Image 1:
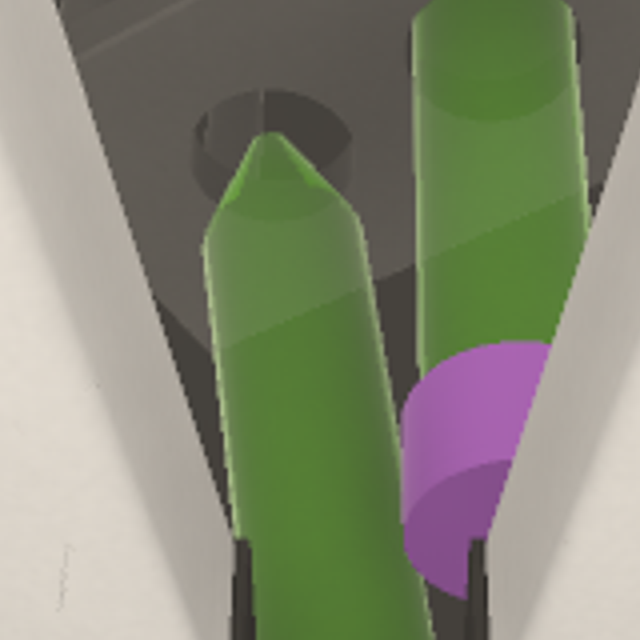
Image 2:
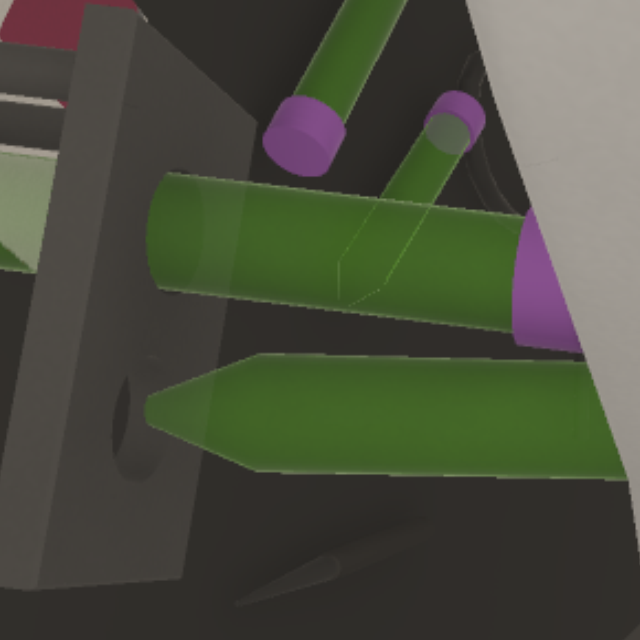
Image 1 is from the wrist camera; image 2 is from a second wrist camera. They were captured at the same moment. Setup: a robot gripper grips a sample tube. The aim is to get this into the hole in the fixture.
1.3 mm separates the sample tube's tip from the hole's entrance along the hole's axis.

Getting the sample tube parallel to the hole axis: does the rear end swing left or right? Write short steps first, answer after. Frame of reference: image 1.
Tip at [269, 148]
30 mm back along its center line: [310, 433]
If it were straight, that would be at [259, 437]
The difference has a component of 50.6 px right
At about 14.15 px/mm, that's 50.6 / 14.15 = 3.6 mm
Its rear end leans asin(3.6 / 30) = 7° that way, so its tip points left
Answer: left
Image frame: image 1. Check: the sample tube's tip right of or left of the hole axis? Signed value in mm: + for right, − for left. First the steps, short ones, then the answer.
Tip at [269, 148], hole at [272, 157]
Gap along the axis ≈ 1.3 mm
Pushed straight in, it lands at [270, 137]
Its miss has a component of 2.9 px left
Scale that way ≈ 12.64 px/mm
Offset = 2.9 / 12.64 = 0.2 mm
Answer: -0.2
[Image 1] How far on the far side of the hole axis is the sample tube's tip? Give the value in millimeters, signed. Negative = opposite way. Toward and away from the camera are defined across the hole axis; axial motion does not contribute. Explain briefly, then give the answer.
Image 1: tip at [269, 148], hole at [272, 157]
Image 2: tip at [150, 410], hole at [144, 419]
Let g be the gap along the axis, d the offset away from image 1's camera, and s the offset to the right in image 1
s ≈ -0.2 mm
In image 1 it looks -0.7 mm out along the axis: 0.66 g + 0.75 d = -0.7
In image 2 it looks 0.4 mm out along the axis: 0.91 g + 0.34 d + 0.25 s = 0.4
Solving: g = 1.3 mm, d = -2.0 mm
Answer: -2.0
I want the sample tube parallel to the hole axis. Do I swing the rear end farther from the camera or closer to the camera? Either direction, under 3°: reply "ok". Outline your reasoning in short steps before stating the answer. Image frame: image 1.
If it were straight, the sample tube would be seen about 41° from end-on
It's seen about 41° from end-on
Its rear end leans 41 - 41 = 0°
Answer: ok
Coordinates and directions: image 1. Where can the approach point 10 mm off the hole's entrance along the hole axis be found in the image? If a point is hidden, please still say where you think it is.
[269, 246]
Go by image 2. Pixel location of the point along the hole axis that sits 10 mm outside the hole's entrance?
[240, 431]
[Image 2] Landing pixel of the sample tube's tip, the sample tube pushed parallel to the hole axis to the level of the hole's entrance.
[138, 408]
